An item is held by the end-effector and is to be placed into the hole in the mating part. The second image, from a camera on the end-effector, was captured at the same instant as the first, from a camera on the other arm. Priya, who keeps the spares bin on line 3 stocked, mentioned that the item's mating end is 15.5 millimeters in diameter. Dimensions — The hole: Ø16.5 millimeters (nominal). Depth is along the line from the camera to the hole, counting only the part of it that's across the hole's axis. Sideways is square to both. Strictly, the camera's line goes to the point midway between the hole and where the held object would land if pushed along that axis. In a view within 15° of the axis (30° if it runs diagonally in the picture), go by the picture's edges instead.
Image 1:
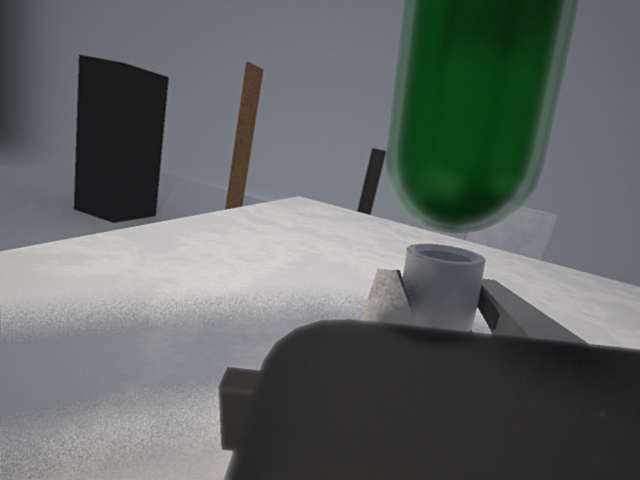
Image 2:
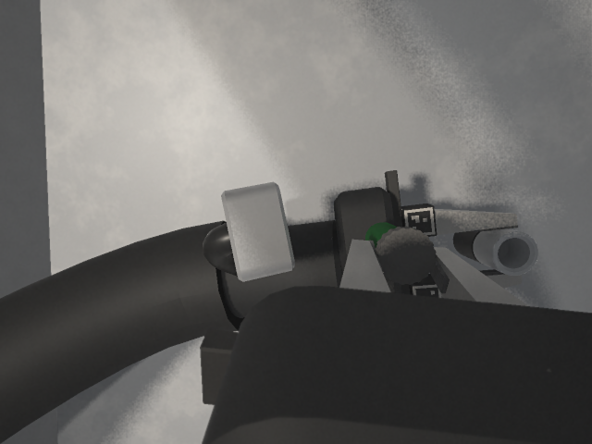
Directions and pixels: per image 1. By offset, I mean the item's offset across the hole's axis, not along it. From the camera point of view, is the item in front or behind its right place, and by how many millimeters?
In front, 76 mm
